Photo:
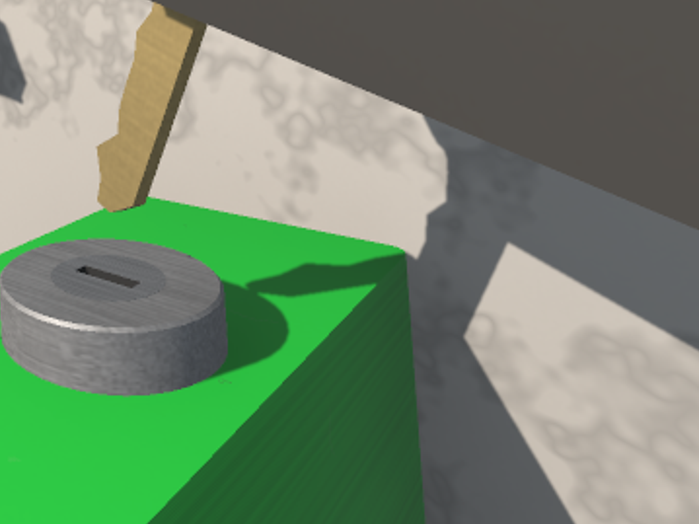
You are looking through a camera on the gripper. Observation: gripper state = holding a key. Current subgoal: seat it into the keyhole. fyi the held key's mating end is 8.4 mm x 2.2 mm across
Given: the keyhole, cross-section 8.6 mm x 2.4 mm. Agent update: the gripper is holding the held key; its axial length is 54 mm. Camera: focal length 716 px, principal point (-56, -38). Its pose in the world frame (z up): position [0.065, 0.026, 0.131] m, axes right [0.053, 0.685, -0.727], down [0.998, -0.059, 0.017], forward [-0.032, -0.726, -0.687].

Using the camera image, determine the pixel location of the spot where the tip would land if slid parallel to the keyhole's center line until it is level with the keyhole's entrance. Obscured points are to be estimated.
(113, 272)
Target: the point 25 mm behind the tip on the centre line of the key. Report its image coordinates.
(168, 29)
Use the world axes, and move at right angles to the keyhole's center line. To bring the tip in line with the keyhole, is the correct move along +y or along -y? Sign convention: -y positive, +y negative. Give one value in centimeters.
-0.02
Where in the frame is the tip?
(109, 206)
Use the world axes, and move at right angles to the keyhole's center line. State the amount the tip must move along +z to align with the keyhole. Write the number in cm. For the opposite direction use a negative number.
0.17
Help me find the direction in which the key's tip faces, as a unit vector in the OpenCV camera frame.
[-0.24, 0.94, 0.24]
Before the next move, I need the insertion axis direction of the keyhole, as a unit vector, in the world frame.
[1.00, 0.00, 0.00]
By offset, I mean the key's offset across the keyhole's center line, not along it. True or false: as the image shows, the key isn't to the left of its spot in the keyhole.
True
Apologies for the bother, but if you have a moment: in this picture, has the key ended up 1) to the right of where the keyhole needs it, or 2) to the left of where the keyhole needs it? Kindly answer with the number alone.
1
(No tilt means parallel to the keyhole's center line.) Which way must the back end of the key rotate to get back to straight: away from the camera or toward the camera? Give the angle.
Away from the camera, 12°
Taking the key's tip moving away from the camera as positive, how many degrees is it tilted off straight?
12°
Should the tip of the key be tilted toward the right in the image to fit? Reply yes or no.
yes
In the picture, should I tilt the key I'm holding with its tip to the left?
No
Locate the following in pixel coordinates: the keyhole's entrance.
(107, 276)
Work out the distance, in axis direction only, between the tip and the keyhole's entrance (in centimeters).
0.85 cm
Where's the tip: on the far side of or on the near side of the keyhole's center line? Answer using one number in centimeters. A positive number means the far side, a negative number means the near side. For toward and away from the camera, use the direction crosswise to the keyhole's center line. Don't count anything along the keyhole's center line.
0.15
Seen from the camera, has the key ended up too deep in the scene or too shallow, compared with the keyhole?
Too deep
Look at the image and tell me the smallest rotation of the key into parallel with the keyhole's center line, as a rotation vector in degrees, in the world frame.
[0, 1, 23]
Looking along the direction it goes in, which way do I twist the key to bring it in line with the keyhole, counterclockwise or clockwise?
Twist it 13° counterclockwise.
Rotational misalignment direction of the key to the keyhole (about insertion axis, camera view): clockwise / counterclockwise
clockwise
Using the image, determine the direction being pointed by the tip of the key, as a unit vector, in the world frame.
[0.92, -0.39, 0.03]
